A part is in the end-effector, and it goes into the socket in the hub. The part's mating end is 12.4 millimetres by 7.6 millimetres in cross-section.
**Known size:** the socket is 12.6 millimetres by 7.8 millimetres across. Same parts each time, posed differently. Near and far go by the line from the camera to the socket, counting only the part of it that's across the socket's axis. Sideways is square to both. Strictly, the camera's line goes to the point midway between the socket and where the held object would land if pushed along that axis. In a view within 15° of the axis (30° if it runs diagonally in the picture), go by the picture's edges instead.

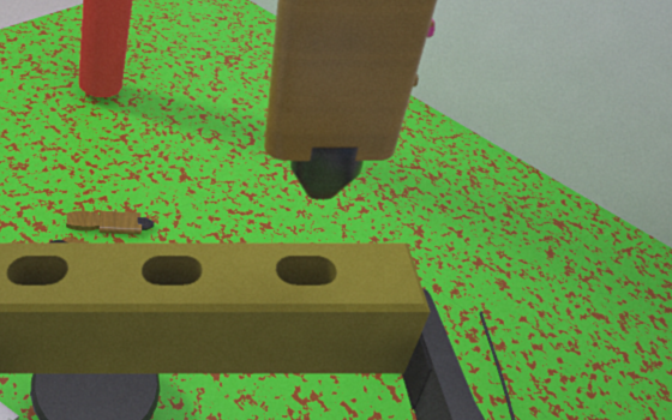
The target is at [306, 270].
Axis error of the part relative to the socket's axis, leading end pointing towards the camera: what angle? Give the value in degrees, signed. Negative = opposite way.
0

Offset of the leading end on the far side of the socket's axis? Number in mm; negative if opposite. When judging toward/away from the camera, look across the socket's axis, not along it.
0.0

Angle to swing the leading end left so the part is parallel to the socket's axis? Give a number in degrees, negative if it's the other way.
0

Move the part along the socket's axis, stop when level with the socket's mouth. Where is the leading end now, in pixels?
[306, 270]

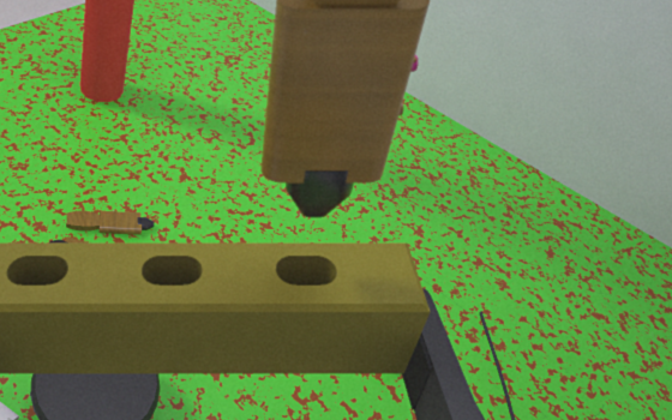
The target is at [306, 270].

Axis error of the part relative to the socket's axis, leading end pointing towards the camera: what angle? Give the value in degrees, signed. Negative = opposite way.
0

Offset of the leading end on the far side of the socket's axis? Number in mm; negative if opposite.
+2.9

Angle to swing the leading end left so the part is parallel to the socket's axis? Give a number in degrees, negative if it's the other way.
0

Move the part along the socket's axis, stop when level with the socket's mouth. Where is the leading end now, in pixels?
[305, 259]

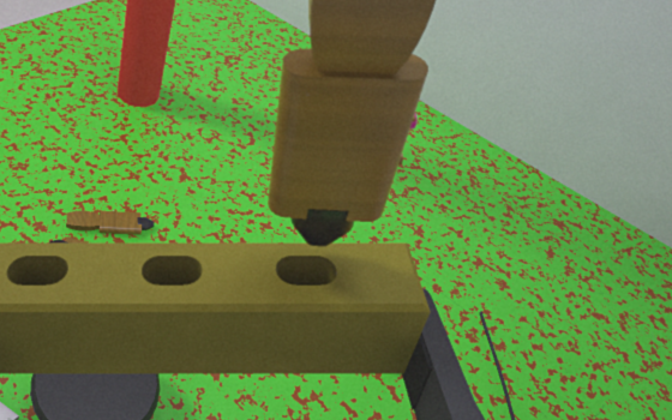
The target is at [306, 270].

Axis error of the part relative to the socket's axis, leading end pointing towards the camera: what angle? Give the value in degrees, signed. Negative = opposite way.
-4

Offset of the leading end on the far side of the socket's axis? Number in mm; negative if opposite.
+4.9

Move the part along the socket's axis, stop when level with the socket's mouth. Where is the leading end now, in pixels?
[315, 253]

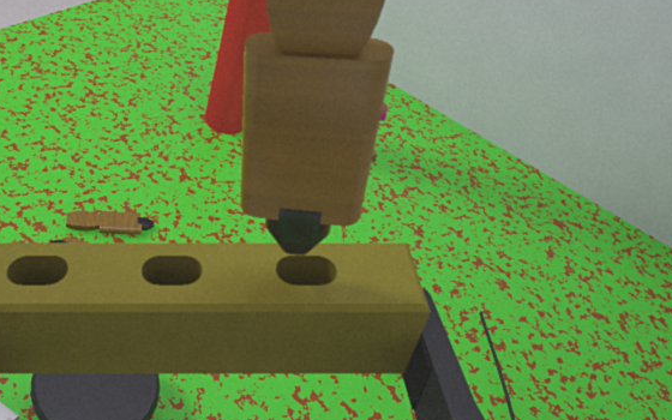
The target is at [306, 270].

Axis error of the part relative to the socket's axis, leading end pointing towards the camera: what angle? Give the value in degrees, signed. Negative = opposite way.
+2

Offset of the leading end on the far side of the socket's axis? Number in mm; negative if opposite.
-1.4

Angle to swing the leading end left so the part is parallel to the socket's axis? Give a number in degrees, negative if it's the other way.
+2

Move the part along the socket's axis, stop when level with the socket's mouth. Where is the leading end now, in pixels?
[291, 272]

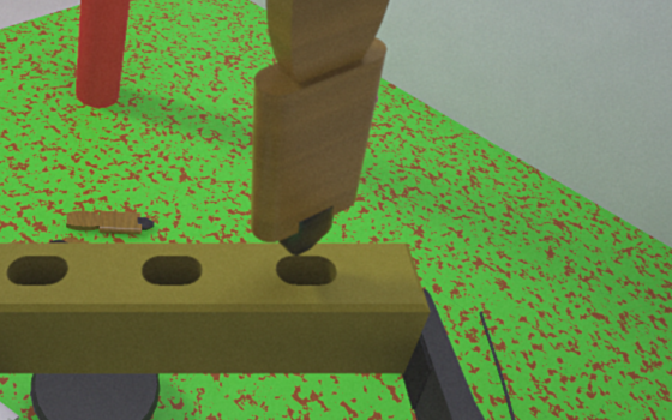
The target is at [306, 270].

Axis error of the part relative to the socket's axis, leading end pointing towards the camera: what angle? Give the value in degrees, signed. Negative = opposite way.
-4

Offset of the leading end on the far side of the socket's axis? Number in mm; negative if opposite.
+0.1

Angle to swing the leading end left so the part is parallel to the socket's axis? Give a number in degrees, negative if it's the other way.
+2

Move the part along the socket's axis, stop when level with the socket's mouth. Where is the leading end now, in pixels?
[296, 267]

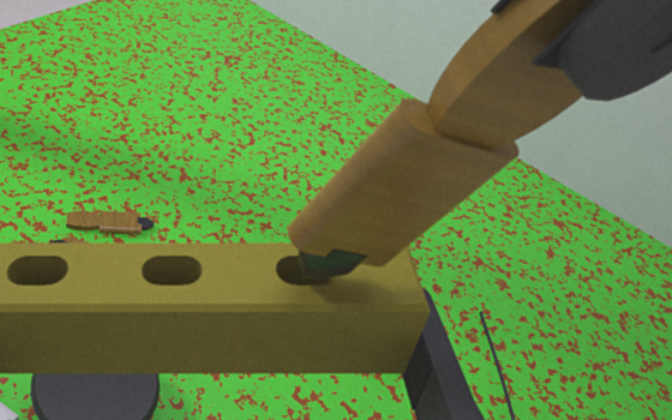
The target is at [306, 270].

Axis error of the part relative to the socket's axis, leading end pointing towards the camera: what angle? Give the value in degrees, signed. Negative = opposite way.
-1

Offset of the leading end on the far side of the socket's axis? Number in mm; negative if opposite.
-2.1

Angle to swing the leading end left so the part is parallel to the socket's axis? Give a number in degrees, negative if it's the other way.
-24

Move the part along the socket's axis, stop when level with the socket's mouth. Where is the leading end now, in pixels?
[307, 278]

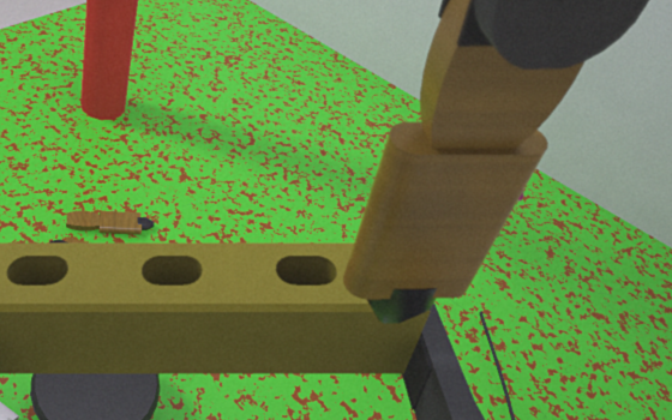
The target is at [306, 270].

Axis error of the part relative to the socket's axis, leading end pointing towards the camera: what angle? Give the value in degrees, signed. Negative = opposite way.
-1

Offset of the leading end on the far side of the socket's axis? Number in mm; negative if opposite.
-6.3

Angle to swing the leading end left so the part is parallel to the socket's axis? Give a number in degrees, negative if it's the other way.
-2

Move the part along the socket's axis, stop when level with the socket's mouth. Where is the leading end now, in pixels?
[388, 321]

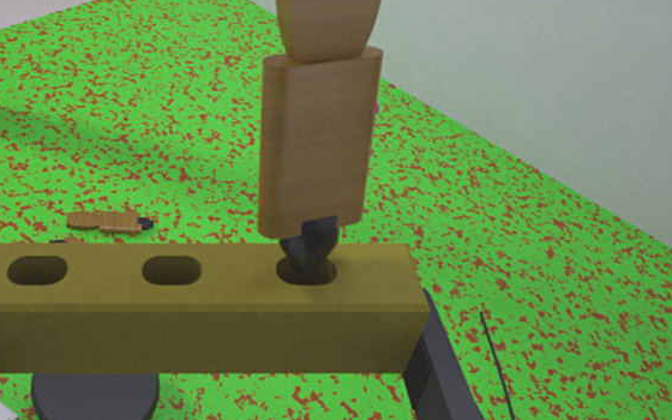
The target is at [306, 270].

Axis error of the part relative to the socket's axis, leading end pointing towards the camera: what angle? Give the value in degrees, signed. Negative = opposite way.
+14

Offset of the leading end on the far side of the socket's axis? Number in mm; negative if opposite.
0.0

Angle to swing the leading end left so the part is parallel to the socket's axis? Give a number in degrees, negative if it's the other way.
+5

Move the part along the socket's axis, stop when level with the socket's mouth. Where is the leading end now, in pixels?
[305, 269]
